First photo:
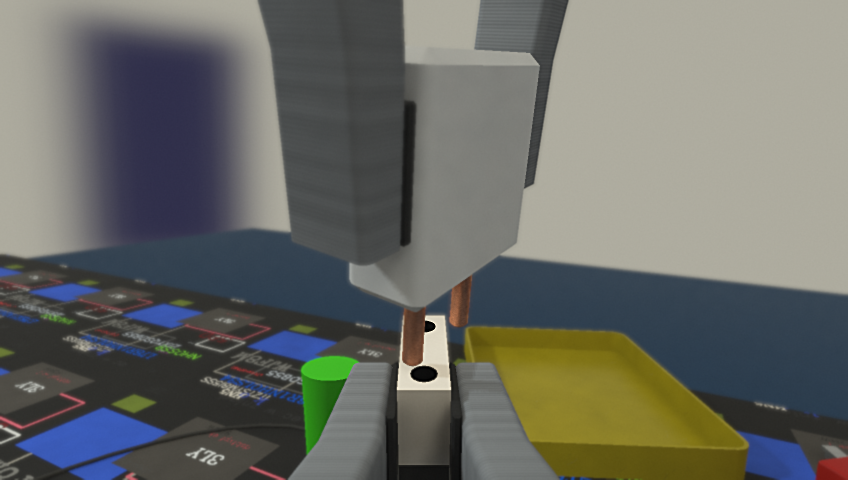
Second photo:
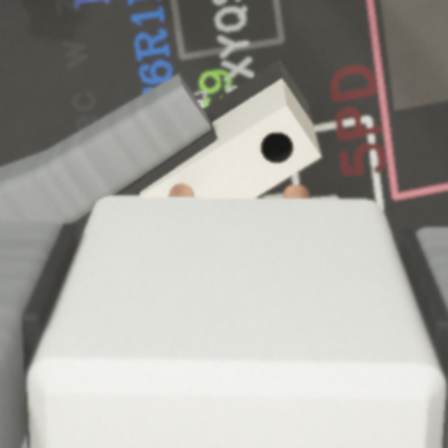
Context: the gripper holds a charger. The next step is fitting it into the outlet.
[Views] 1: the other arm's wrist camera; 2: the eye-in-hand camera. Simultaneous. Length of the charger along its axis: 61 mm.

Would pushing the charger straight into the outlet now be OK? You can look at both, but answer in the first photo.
Not yet. Swing the charger's back end 3° left, pivoting on its tip. Roll it 34° counterclockwise, as seen from its back end. Shift the charger 2.9 mm left. Then slide it straight in.
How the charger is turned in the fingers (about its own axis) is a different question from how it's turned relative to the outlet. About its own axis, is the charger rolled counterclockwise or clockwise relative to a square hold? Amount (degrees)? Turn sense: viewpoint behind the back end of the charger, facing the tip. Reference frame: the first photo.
0°
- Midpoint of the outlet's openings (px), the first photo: (424, 348)
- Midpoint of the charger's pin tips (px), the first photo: (436, 341)
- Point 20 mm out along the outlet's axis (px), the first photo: (424, 266)
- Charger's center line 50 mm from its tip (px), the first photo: (452, 111)
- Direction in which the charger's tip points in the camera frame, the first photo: [-0.05, 0.93, 0.37]
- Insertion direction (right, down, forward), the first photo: [0.00, 0.94, 0.35]
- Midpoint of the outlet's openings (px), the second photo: (229, 177)
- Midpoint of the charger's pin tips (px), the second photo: (238, 194)
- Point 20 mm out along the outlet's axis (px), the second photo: (225, 224)
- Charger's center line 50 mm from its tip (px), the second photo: (236, 383)
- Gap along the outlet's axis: 1.8 mm
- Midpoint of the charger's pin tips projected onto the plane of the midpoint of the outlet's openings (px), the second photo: (238, 191)
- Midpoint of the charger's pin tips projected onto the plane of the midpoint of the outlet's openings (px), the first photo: (436, 348)
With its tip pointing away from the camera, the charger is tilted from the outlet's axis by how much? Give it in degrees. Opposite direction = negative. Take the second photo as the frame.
-3
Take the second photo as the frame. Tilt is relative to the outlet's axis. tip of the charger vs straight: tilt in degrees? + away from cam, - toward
-3°
